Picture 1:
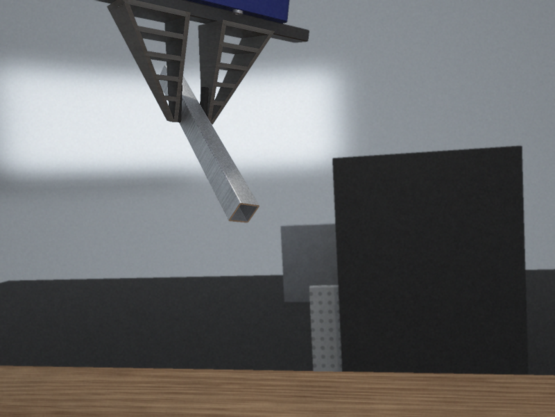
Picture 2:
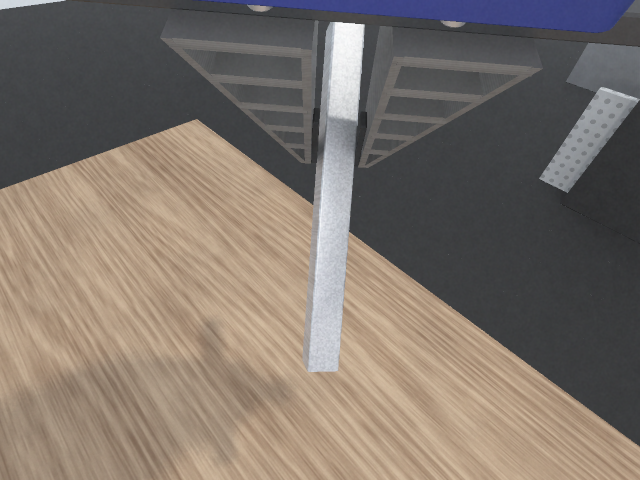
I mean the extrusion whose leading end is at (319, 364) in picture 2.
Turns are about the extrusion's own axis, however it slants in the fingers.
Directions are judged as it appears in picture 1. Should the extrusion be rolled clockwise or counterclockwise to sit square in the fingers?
Counterclockwise
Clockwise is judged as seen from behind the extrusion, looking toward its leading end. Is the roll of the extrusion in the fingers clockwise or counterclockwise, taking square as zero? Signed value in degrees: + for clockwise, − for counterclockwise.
-12.7
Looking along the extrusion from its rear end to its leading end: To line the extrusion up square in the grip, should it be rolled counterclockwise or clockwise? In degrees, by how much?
12.7 degrees clockwise
